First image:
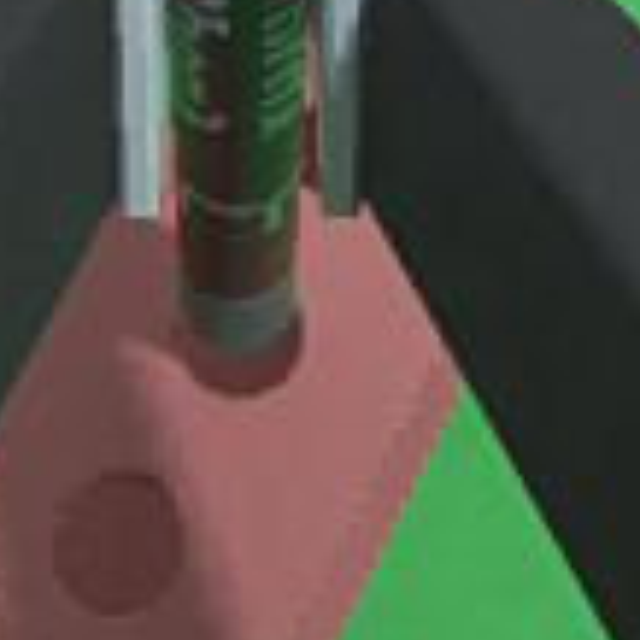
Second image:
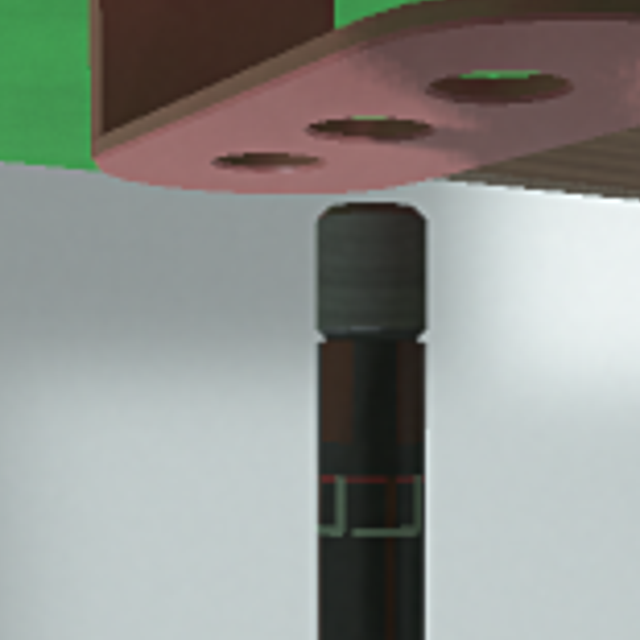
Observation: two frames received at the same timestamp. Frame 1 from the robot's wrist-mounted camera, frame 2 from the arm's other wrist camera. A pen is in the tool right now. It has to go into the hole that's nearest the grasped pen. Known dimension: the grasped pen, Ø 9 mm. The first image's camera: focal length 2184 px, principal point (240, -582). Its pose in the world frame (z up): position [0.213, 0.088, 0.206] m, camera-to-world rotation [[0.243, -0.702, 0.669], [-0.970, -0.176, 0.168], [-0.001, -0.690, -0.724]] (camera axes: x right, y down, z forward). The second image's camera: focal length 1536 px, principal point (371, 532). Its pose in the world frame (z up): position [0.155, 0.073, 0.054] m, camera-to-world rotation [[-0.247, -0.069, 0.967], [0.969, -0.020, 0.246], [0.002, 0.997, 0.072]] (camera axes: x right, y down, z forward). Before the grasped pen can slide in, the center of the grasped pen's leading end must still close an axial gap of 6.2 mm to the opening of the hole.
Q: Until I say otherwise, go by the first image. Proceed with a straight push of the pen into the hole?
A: Yes. It's lined up and straight, so push it straight in.
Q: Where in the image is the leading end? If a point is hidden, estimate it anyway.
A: (236, 298)
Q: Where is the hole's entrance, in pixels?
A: (238, 331)
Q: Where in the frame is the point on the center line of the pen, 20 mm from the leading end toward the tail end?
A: (237, 186)
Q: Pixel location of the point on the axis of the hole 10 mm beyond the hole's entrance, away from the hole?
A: (238, 280)
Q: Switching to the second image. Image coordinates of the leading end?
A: (372, 208)
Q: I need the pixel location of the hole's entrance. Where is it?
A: (370, 130)
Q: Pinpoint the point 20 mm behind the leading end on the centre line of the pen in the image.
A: (371, 454)
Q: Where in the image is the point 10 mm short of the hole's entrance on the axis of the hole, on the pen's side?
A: (370, 255)
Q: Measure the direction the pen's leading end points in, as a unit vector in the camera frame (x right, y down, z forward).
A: [0.00, -1.00, -0.07]
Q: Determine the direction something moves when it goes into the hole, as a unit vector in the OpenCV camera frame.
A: [0.00, -1.00, -0.07]
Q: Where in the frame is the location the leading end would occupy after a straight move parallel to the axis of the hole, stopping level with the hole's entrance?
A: (371, 131)
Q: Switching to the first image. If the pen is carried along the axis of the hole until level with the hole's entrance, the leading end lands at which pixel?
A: (237, 329)
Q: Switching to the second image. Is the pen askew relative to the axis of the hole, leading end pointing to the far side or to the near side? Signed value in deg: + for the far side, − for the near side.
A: 0
